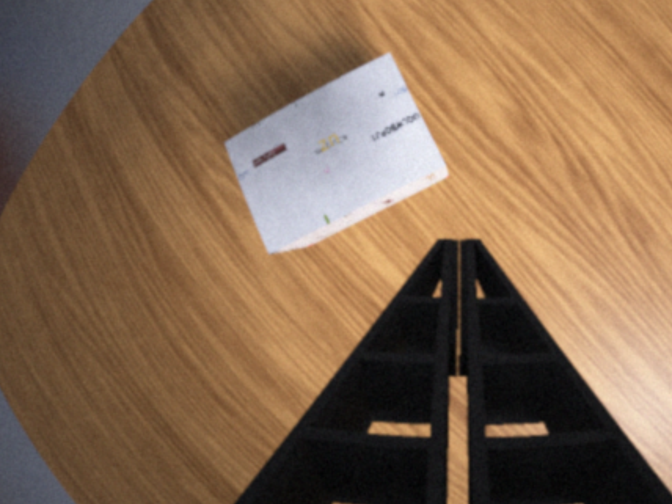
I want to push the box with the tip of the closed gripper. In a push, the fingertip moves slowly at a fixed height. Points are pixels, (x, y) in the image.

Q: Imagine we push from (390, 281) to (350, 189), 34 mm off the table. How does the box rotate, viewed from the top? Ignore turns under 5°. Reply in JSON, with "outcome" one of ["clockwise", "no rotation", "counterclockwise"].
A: {"outcome": "no rotation"}
